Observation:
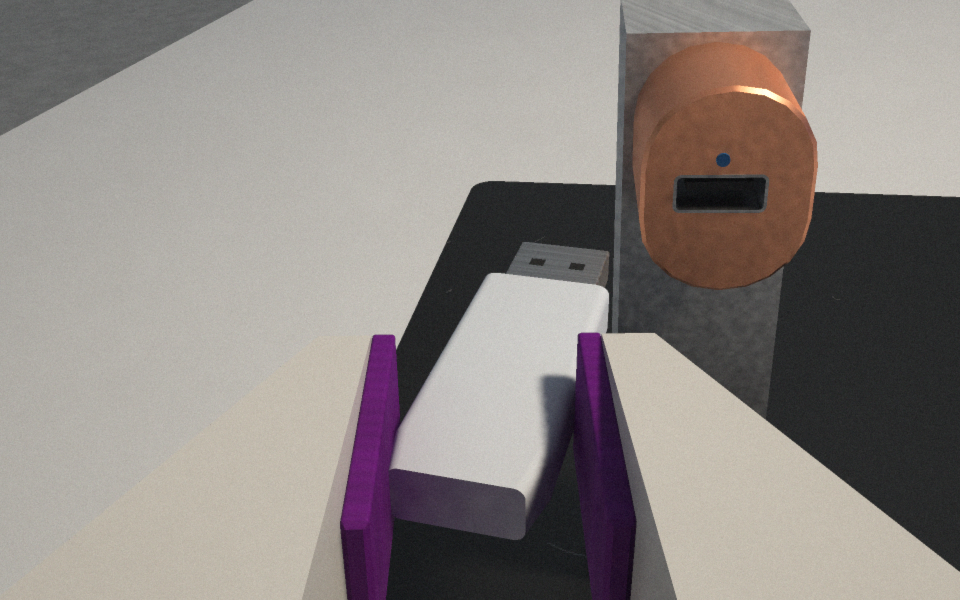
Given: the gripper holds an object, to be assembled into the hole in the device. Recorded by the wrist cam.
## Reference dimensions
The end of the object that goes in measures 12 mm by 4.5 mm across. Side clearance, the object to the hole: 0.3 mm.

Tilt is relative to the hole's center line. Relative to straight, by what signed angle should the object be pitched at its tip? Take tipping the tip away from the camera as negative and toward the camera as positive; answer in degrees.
+2°
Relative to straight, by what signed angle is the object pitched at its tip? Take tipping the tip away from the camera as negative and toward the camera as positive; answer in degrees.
-2°
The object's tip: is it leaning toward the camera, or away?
away
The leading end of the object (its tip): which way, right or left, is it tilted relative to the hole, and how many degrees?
Right, 11°
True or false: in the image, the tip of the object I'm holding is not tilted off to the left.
True
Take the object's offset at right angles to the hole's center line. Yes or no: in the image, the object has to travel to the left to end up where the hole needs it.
No
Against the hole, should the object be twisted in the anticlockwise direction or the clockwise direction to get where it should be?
anticlockwise
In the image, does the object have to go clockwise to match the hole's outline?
No.
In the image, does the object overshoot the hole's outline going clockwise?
Yes.
